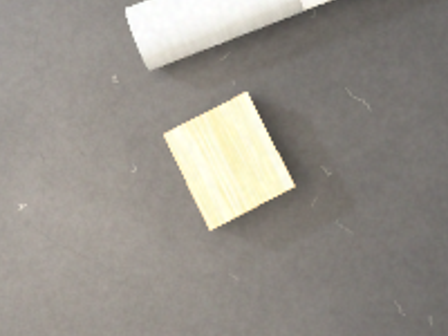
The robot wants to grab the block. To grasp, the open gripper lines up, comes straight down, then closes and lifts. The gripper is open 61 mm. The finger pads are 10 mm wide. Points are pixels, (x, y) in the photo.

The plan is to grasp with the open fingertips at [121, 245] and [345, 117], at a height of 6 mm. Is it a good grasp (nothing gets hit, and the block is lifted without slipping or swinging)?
Yes.
